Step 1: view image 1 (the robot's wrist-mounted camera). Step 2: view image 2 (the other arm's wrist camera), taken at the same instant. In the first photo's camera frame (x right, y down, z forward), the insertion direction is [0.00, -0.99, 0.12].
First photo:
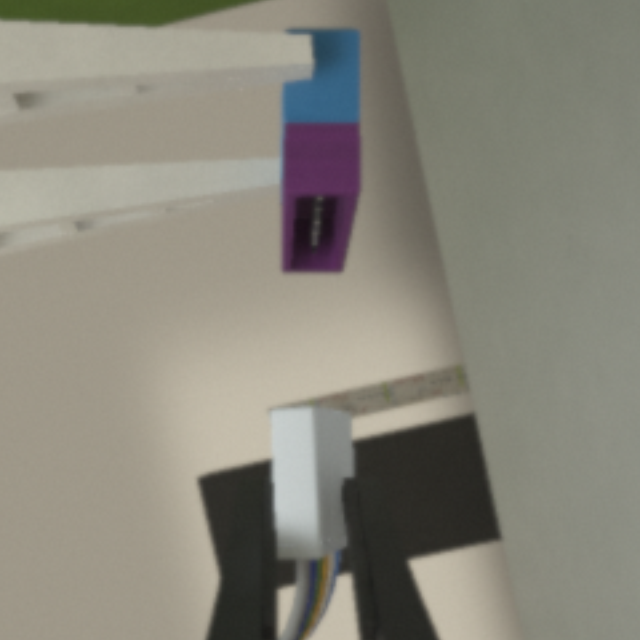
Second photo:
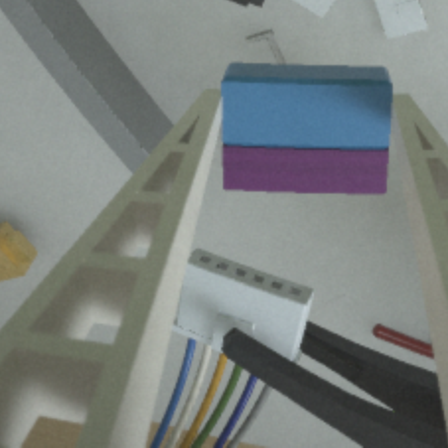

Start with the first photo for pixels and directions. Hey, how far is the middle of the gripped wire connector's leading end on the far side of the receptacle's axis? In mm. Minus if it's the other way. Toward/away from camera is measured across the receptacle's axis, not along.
11

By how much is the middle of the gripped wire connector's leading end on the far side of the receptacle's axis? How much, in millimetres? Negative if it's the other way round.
11

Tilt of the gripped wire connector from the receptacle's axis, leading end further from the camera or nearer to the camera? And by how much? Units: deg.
Nearer, 10 degrees

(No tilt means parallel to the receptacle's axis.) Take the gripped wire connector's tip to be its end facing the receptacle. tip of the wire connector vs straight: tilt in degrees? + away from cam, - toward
-10°

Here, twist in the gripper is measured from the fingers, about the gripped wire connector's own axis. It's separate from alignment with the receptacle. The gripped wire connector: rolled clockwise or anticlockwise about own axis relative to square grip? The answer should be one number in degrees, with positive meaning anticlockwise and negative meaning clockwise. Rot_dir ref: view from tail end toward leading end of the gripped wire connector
16

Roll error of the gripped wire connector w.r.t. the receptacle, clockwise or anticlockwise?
Anticlockwise

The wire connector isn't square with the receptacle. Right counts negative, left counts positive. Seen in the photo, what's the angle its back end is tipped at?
-2°

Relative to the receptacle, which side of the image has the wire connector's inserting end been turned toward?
Left
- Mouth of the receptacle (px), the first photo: x=316, y=236
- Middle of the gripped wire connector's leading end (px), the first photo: x=313, y=410
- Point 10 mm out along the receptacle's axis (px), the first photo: x=317, y=301
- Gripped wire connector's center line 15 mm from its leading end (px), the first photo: x=318, y=505
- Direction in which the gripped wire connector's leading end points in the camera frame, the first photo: [-0.05, -1.00, -0.04]
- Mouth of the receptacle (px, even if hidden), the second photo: x=304, y=182
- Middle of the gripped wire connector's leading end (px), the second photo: x=249, y=275
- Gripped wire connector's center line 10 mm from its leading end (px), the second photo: x=242, y=308
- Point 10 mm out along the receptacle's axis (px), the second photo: x=303, y=223
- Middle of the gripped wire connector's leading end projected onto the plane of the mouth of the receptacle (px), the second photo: x=248, y=180
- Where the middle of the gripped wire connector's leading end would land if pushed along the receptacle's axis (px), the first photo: x=313, y=263
